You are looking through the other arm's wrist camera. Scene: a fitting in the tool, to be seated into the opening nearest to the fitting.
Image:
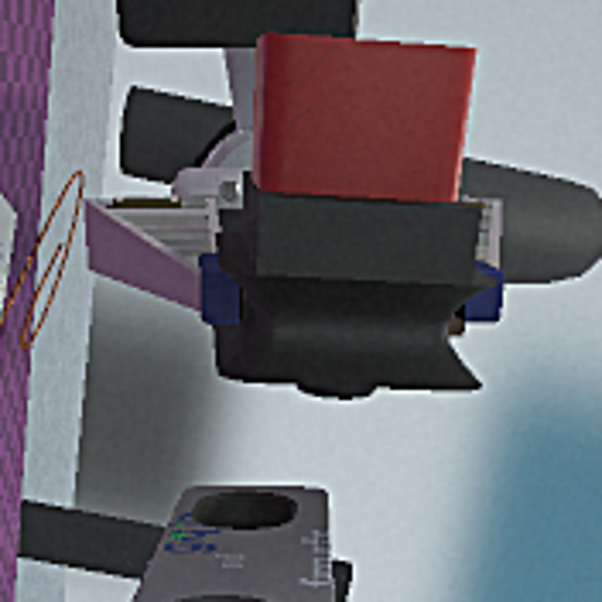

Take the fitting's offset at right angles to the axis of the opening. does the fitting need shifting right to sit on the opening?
no
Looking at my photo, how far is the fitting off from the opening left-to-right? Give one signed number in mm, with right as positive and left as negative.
+17 mm
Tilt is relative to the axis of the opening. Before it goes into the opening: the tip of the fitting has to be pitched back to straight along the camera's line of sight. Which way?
Toward the lens
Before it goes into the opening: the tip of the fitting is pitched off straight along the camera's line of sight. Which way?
Away from the lens
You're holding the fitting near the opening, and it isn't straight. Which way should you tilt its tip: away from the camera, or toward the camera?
toward
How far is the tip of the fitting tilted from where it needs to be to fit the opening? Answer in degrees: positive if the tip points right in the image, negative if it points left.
-3°
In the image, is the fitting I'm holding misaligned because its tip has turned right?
No
